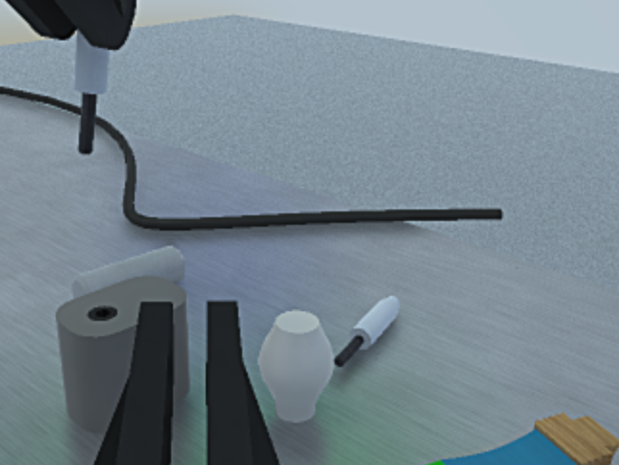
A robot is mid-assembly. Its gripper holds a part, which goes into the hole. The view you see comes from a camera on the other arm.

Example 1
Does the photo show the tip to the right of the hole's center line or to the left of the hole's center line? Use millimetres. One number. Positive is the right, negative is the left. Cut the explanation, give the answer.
-0.8
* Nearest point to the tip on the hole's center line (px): [88, 150]
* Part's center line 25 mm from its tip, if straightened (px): [77, 63]
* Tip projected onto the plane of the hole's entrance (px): [100, 316]

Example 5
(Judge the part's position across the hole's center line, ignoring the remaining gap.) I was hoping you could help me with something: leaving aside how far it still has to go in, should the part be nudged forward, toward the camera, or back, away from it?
back

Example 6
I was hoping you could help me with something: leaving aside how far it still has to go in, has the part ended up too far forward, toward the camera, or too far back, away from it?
forward
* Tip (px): [85, 153]
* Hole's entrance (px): [102, 313]
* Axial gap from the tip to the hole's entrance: 52.4 mm
